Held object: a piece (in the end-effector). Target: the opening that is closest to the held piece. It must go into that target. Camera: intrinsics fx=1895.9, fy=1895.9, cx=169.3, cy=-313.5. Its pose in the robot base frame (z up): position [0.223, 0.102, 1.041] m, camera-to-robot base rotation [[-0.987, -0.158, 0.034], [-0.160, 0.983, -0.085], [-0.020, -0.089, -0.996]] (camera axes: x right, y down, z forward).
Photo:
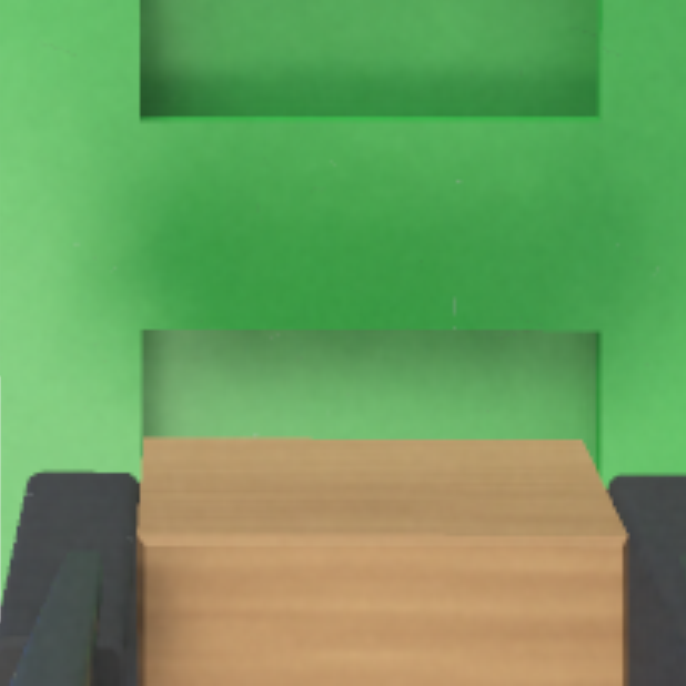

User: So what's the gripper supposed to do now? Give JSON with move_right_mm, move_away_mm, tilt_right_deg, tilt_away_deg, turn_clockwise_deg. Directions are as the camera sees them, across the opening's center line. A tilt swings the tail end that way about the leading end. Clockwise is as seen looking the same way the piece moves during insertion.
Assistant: {"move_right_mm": 2.3, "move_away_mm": 2.1, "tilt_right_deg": 0, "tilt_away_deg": 0, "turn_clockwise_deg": 0}
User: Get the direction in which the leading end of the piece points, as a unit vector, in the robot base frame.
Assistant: [0.02, -0.11, -0.99]
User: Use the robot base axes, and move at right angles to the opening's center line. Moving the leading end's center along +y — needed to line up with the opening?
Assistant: yes
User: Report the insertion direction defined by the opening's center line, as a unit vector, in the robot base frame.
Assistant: [0.02, -0.12, -0.99]
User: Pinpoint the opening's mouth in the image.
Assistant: (370, 448)
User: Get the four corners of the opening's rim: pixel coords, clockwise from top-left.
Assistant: (140, 329), (601, 330), (600, 568), (141, 566)
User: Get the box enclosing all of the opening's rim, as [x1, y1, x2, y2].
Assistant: [140, 329, 601, 568]
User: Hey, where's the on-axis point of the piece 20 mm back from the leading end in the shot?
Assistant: (382, 642)
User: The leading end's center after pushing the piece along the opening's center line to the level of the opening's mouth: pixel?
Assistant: (345, 432)
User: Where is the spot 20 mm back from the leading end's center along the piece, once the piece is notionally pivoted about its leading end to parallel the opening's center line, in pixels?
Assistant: (381, 644)
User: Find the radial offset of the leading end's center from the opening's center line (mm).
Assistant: 3 mm
